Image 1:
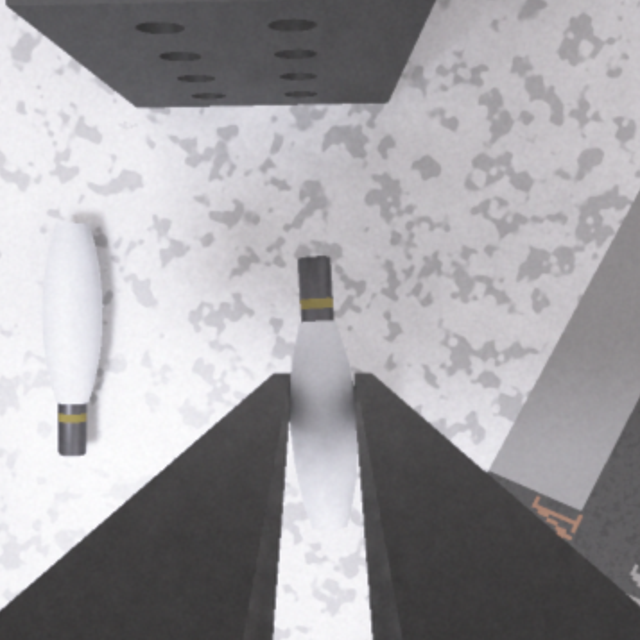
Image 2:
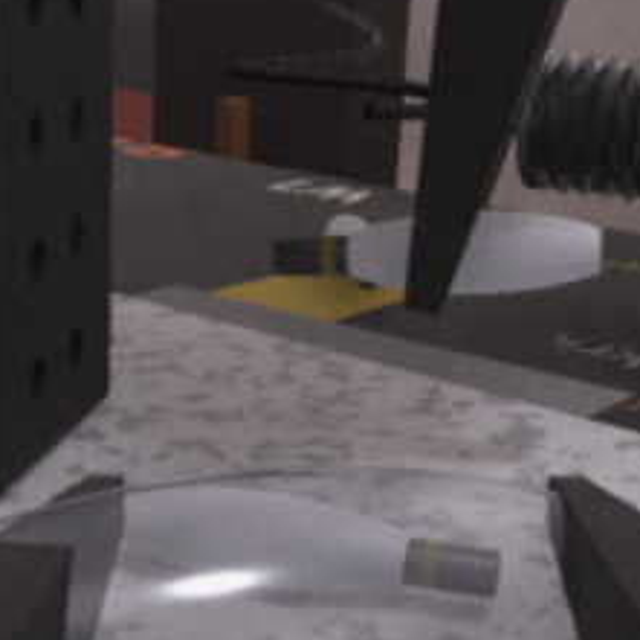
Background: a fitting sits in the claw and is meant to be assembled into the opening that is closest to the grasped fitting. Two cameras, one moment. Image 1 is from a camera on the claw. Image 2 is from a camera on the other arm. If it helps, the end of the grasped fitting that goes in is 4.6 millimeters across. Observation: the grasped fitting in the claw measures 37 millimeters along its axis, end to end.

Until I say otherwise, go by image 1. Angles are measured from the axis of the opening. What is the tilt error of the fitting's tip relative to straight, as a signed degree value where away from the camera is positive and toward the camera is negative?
+6.1°

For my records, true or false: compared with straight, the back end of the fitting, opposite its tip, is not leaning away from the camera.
True

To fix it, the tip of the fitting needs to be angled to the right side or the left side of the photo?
It needs to be angled to the right side.

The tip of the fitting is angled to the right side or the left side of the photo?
It is angled to the left side.

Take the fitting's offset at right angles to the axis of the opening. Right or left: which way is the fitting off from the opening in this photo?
It's off to the right.

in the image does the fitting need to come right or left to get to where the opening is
left
